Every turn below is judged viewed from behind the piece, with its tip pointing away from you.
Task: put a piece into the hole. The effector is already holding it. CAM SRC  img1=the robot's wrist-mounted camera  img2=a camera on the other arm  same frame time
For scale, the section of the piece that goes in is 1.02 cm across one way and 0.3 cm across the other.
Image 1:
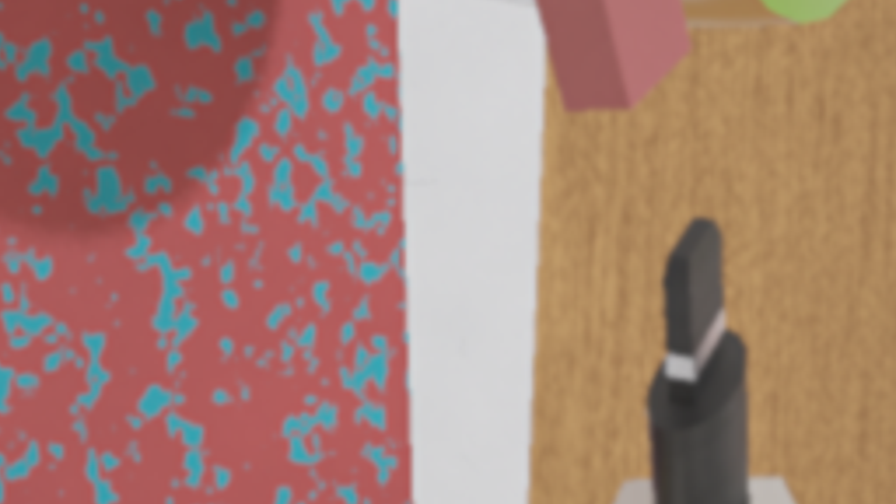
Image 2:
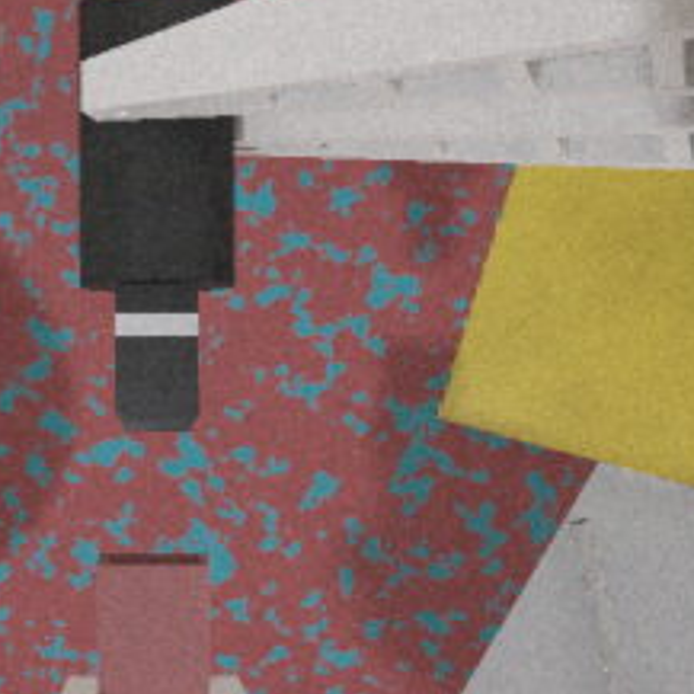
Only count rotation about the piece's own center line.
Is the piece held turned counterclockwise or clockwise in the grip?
counterclockwise
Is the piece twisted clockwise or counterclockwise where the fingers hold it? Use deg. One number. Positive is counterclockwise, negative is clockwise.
19
